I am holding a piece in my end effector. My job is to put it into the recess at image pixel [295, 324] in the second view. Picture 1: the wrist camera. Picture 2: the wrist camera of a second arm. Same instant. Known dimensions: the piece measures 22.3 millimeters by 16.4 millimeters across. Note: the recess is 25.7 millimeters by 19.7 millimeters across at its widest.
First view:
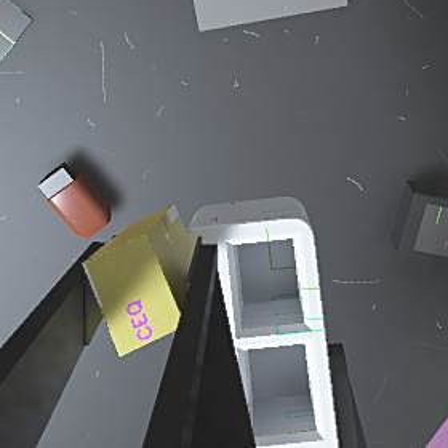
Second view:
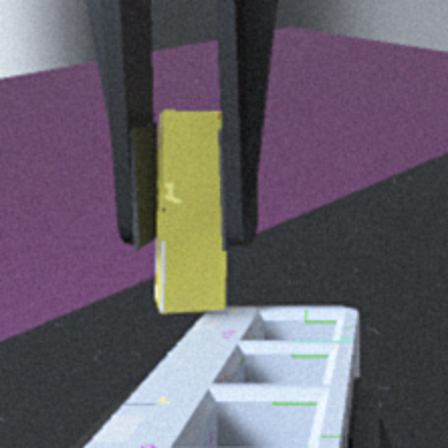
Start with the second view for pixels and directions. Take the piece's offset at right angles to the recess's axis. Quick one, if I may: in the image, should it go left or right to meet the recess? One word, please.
right
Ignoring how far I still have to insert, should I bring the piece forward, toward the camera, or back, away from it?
I should bring it forward.
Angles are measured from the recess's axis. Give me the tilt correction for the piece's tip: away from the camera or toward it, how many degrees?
Away from the camera, 2.6°
